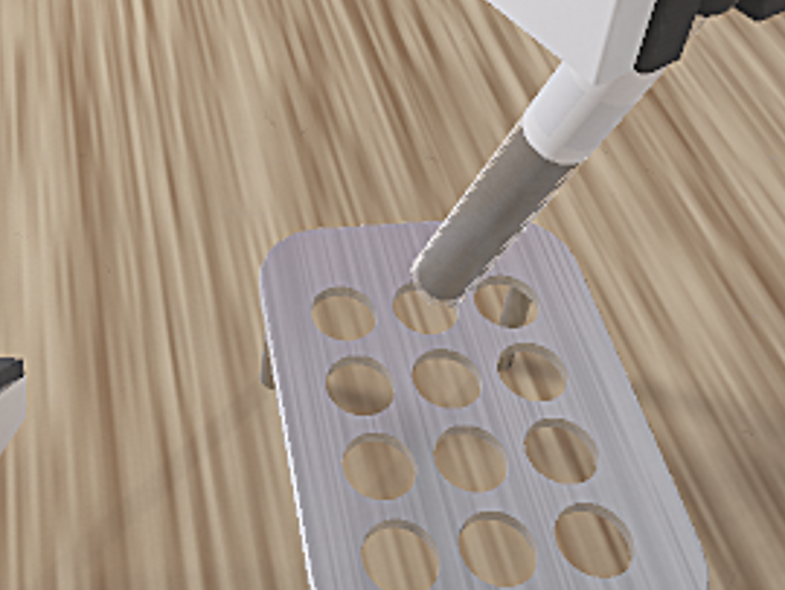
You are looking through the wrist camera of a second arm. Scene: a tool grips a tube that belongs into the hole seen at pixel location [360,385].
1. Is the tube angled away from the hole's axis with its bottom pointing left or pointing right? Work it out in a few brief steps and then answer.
Bottom at (438, 281)
50 mm back along its center line: (569, 118)
If it were straight, that would be at (490, 46)
The difference has a component of 88.7 px right
At about 7.87 px/mm, that's 88.7 / 7.87 = 11.3 mm
Its top leans asin(11.3 / 50) = 13° that way, so its bottom points left
Final answer: left
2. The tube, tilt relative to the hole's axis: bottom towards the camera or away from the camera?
away
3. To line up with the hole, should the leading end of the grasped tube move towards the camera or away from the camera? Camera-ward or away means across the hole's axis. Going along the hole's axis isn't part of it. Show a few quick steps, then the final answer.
Bottom at (438, 281), hole at (360, 385)
Gap along the axis ≈ 22.0 mm
Pushed straight in, it lands at (420, 360)
Its miss has a component of 38.0 px away from the camera
Scale that way ≈ 4.81 px/mm
Offset = 38.0 / 4.81 = 7.9 mm
Final answer: towards
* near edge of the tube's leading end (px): (432, 304)
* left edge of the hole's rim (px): (326, 376)
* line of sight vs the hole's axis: 35 deg
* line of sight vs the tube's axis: 33 deg
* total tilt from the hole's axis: 17 deg
